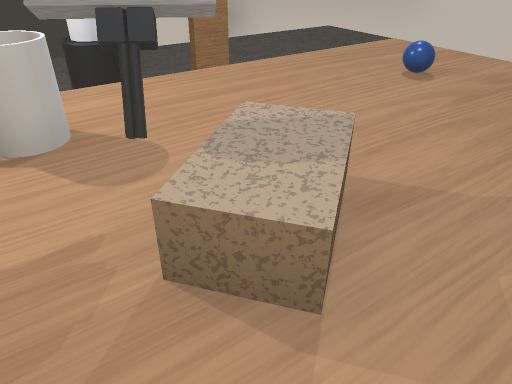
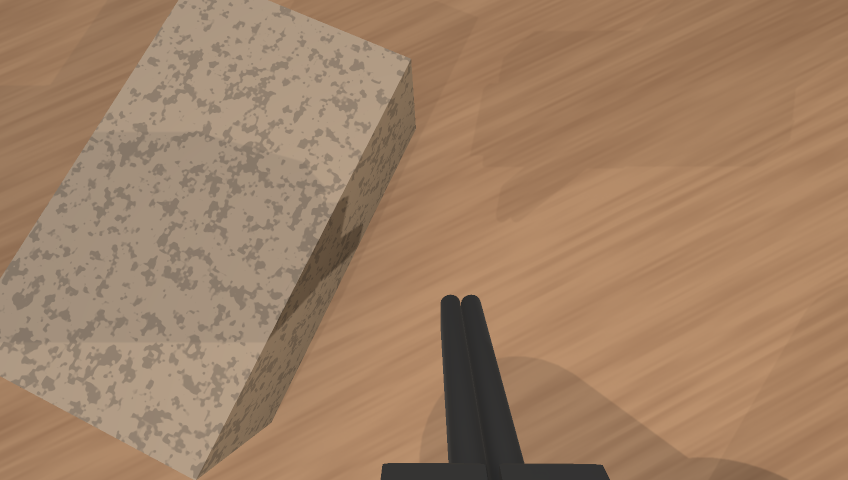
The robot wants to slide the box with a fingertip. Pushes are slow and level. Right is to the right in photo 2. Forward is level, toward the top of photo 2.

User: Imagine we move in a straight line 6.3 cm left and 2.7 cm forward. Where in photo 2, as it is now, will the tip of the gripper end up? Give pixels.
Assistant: (264, 228)

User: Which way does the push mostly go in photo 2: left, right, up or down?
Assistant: left

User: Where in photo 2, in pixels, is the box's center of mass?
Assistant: (237, 214)

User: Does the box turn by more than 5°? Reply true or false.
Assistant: false
